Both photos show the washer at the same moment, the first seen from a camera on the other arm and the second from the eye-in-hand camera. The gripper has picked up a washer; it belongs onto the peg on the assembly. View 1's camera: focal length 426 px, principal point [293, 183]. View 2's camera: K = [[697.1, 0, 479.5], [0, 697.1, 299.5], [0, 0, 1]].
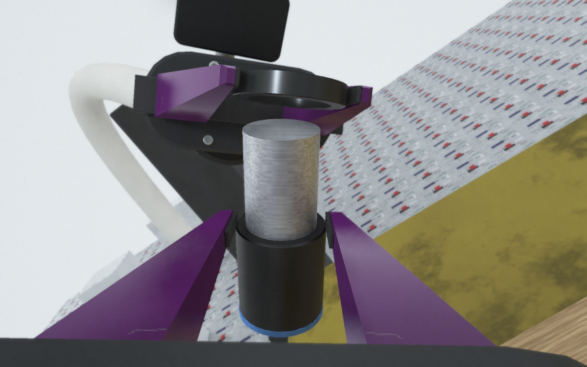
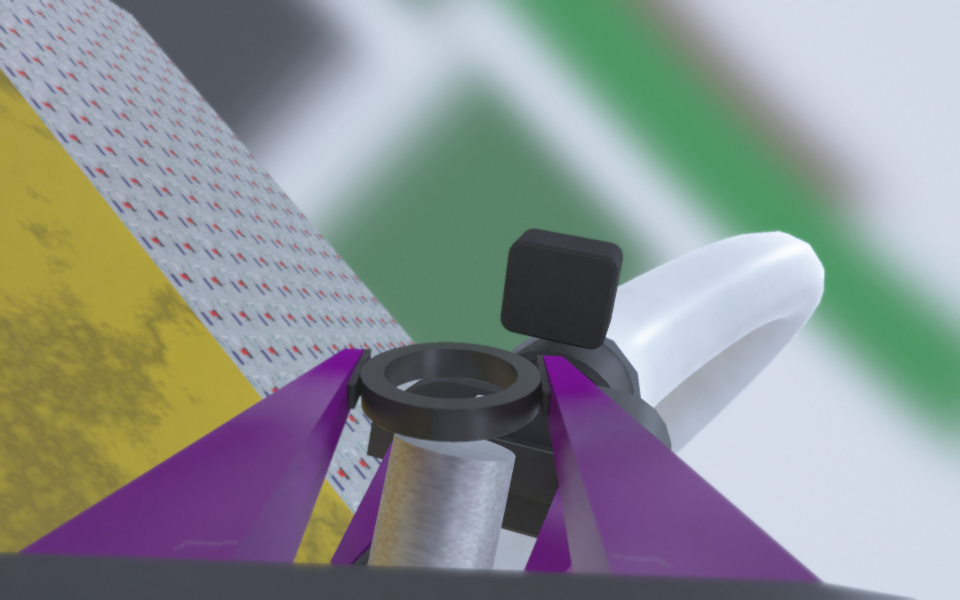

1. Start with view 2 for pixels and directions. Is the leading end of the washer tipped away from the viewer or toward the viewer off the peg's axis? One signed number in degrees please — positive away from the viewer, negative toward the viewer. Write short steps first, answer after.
If it were straight, the washer would be seen about 82° from end-on
It's seen about 66° from end-on
Its tail end leans 82 - 66 = 16° toward the viewer, so its leading end points away from the viewer
Answer: 16
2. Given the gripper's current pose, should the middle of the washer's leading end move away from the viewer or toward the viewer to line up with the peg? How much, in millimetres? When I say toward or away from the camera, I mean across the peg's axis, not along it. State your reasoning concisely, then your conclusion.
View 2: leading end at [450, 401], peg at [455, 443]
View 1: leading end at [289, 102], peg at [281, 128]
Let g be the gap along the axis, d the offset away from view 2's camera, and s the offset to the right in view 2
s ≈ -2.6 mm
In view 2 it looks 7.9 mm out along the axis: 0.98 g + 0.19 d = 7.9
In view 1 it looks 8.3 mm out along the axis: 0.96 g - 0.27 d - 0.06 s = 8.3
Solving: g = 8.2 mm, d = -0.9 mm
Answer: away, 0.9 mm
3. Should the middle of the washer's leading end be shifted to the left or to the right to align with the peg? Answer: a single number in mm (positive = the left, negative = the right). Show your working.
Leading end at [450, 401], peg at [455, 443]
Gap along the axis ≈ 8.2 mm
Pushed straight on, it lands at [442, 441]
Its miss has a component of 13.1 px to the left
Scale that way ≈ 4.96 px/mm
Offset = 13.1 / 4.96 = 2.6 mm
Answer: -2.6
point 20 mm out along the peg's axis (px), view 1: [281, 64]
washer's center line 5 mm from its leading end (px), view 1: [290, 86]
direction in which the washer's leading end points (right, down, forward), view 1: [-0.10, 0.99, 0.08]
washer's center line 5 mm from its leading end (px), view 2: [451, 378]
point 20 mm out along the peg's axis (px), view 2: [475, 346]
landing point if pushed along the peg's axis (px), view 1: [288, 127]
